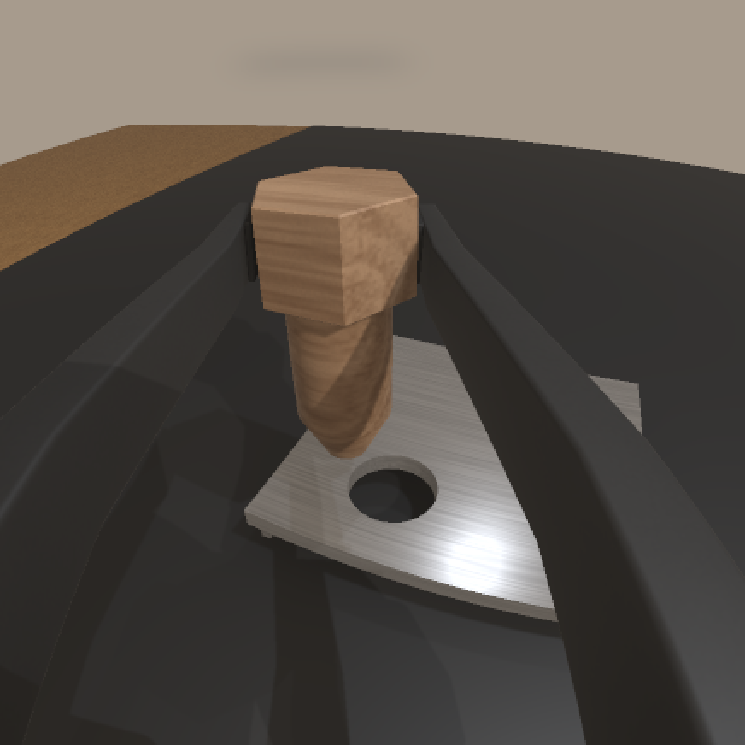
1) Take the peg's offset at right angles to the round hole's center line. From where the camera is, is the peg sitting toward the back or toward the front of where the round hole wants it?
back

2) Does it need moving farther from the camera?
No.

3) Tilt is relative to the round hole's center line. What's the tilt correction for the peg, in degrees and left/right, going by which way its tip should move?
2° left

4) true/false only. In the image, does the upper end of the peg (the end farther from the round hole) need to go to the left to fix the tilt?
false

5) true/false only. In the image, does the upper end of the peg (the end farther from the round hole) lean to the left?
true

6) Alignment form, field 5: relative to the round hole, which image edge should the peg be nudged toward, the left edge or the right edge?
Right edge

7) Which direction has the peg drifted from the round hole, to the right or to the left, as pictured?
It has drifted to the left.

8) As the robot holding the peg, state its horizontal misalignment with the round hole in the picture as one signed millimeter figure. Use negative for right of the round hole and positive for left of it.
+15.0 mm
